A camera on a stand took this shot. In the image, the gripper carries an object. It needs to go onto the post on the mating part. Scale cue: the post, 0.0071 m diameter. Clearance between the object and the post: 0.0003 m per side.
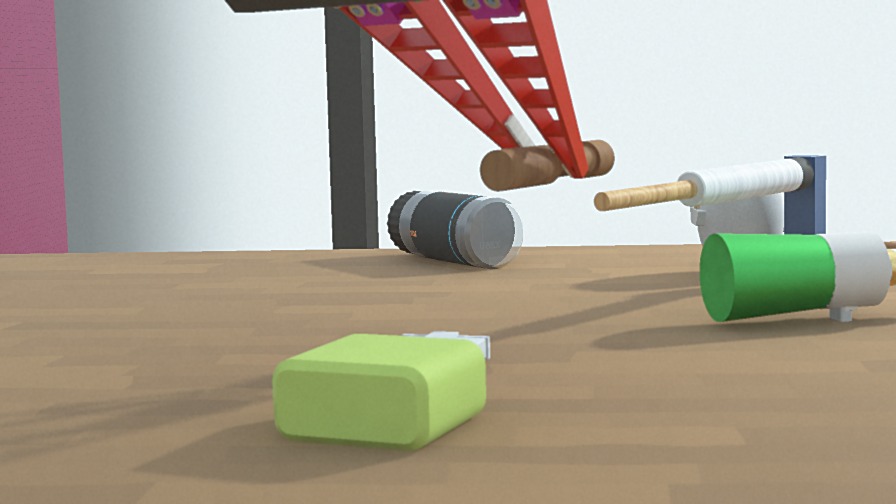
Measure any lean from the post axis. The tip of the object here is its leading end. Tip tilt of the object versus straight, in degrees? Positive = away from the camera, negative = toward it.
+7°
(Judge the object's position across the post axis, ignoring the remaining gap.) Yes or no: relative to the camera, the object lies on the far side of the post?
No
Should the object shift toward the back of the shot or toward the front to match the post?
Toward the back
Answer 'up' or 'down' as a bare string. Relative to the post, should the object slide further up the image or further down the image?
down
